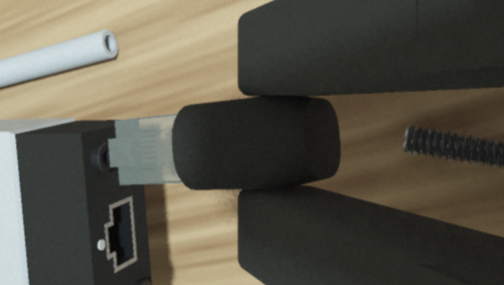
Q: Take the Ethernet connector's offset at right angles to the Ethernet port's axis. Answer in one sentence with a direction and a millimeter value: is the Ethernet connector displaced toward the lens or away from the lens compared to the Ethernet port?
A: It is displaced 15 mm toward the lens.
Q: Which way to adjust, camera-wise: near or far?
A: Far.
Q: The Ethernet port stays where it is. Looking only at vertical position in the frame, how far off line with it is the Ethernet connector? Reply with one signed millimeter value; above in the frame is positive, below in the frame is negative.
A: +16 mm
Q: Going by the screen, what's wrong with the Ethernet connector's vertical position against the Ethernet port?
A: It's high
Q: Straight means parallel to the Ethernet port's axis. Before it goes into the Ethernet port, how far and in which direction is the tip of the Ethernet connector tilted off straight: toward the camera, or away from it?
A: 8.4° away from the camera
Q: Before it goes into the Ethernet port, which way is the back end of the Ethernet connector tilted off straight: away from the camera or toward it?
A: The back end is tilted 8.4° toward the camera.
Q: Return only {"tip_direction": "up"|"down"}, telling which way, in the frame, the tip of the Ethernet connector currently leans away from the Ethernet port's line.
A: {"tip_direction": "down"}
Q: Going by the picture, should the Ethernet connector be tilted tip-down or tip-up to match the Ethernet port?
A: tip-up
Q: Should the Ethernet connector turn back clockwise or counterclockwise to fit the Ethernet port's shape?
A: counterclockwise
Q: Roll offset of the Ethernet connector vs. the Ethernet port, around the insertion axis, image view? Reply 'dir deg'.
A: cw 6.5
